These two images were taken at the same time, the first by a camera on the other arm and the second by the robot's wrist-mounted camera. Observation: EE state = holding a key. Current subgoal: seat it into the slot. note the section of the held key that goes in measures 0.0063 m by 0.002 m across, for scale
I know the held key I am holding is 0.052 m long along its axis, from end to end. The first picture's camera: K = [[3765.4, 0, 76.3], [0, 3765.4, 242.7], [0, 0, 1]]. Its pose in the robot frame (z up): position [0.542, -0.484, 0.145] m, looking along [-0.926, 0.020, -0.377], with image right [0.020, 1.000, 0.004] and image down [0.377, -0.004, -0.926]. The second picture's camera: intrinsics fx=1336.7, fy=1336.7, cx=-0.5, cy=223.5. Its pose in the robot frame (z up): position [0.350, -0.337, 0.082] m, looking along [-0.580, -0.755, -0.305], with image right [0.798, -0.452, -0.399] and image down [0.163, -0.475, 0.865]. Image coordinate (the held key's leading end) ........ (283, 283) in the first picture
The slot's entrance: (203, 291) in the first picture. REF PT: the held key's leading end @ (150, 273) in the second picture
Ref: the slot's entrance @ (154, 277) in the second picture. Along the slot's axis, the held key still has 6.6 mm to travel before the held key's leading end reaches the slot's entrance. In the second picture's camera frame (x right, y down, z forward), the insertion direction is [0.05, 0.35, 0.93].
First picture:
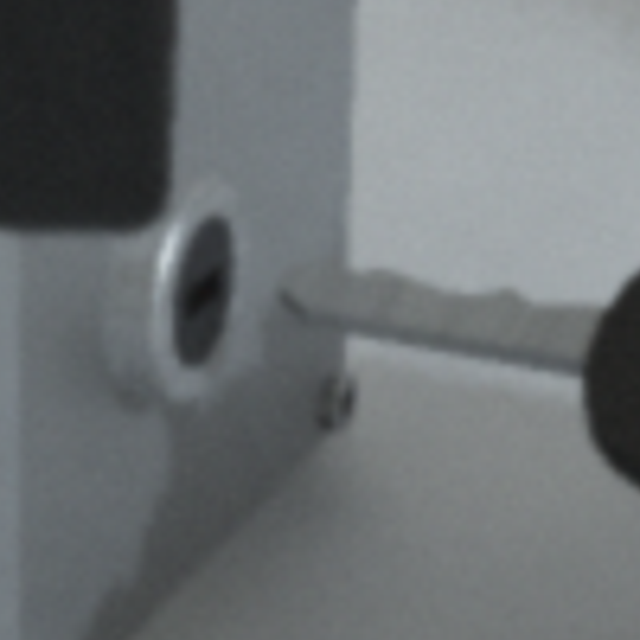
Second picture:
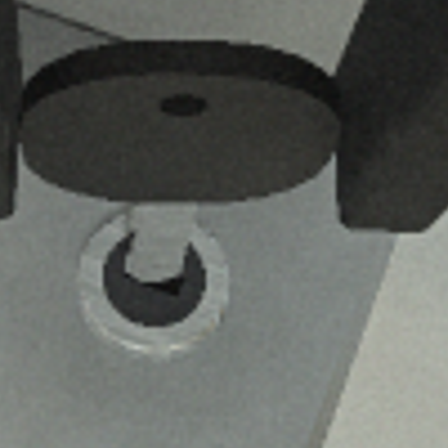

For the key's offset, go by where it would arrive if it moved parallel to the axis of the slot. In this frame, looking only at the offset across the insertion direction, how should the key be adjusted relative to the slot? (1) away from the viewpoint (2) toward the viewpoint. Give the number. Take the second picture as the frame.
1
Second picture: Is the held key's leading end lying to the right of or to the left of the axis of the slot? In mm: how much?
0 mm
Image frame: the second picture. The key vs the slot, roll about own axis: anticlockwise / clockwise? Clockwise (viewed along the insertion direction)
Anticlockwise
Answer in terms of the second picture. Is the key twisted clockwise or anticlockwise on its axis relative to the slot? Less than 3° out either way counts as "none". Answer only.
Anticlockwise
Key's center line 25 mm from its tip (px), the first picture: (595, 340)
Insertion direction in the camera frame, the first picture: [-0.90, -0.16, 0.39]
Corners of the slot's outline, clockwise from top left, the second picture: (131, 258), (184, 278), (177, 297), (123, 276)
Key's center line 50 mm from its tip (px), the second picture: (186, 70)
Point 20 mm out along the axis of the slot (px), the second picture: (165, 217)
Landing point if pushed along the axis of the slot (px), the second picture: (147, 290)
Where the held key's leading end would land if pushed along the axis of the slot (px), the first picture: (204, 269)
